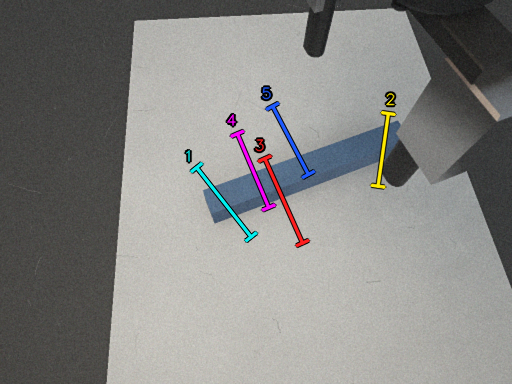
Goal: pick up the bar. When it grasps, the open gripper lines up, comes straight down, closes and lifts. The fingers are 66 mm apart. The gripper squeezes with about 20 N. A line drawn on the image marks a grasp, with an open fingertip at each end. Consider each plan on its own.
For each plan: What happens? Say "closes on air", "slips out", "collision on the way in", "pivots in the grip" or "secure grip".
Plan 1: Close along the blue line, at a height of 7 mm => collision on the way in
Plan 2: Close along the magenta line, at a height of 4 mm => secure grip
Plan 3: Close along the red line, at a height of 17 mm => slips out
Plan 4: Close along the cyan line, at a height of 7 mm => secure grip
